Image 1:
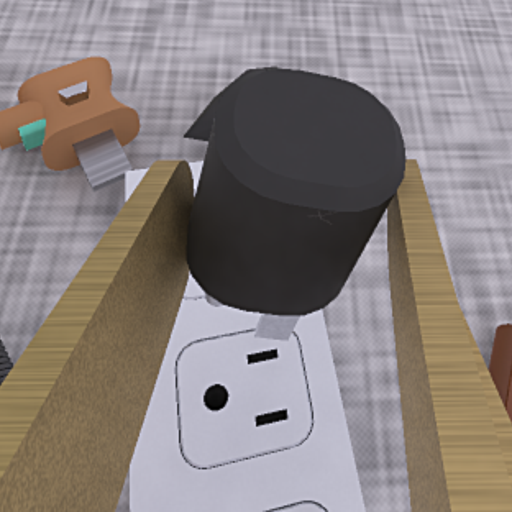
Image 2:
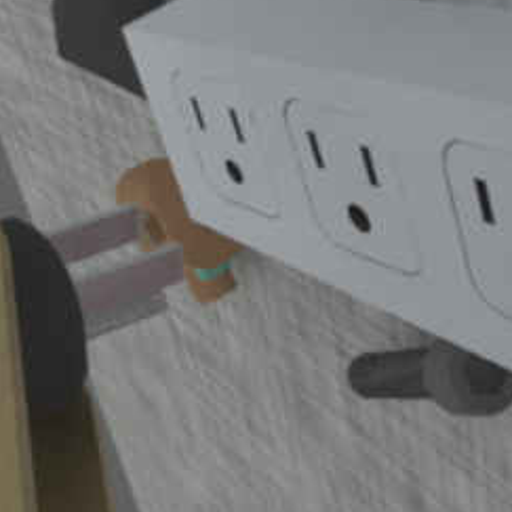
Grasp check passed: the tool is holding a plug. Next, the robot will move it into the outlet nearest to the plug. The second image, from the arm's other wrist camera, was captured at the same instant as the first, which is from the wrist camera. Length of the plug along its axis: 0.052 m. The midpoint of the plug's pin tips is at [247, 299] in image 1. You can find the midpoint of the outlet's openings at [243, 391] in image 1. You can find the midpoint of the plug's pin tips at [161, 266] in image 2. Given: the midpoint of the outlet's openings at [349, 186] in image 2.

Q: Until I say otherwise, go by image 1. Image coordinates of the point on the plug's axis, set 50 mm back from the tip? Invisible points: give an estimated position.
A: [313, 133]
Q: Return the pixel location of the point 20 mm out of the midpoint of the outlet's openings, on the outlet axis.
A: [244, 356]
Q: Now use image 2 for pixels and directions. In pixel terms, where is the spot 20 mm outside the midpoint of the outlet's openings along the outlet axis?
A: [245, 249]
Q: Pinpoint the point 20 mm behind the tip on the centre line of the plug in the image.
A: [42, 309]
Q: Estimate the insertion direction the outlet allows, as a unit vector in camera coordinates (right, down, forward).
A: [0.85, -0.49, 0.20]
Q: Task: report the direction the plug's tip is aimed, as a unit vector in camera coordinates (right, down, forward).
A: [0.92, -0.32, 0.25]
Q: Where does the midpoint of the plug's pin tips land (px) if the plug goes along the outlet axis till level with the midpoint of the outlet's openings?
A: [323, 171]
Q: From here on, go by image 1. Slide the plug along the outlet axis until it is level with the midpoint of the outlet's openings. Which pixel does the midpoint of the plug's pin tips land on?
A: [245, 361]
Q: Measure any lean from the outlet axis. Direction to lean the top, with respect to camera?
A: Toward the camera.
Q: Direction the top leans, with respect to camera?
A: Away from the camera.
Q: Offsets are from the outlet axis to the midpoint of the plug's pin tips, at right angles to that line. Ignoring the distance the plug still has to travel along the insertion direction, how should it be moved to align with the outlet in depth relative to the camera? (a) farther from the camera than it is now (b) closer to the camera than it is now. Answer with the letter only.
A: b
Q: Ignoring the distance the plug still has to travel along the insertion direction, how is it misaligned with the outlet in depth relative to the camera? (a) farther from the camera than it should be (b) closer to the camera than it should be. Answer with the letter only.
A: a
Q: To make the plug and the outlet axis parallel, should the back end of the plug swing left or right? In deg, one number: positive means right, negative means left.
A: -10
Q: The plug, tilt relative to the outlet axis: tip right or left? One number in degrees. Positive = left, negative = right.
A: 10
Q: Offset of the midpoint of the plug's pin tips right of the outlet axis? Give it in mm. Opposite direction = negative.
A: 0.3
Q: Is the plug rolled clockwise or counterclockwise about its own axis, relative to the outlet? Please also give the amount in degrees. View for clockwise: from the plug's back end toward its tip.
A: Clockwise, 14°
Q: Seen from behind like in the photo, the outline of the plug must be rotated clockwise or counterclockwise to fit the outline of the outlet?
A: counterclockwise
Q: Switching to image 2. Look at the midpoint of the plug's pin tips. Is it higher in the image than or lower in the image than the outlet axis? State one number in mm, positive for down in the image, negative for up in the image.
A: -4.2
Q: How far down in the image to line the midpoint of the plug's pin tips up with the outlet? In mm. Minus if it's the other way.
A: 4.2
